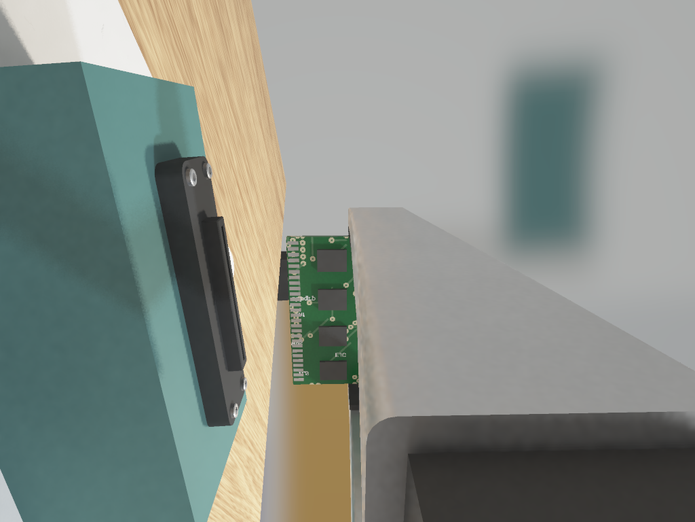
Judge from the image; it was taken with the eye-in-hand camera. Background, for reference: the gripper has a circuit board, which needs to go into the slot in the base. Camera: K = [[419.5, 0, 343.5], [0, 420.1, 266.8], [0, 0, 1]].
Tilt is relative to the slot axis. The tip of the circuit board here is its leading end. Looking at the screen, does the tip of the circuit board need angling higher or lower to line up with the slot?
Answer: Lower
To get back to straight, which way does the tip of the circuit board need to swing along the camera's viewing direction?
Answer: Away from the camera
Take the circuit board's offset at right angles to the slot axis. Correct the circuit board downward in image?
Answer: No
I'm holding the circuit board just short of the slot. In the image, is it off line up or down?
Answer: down
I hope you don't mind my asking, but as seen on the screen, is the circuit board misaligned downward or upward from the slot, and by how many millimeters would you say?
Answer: Downward, 8 mm
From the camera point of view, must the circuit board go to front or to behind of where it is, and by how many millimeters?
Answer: To behind, 17 mm
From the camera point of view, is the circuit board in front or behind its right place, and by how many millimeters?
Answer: In front, 17 mm
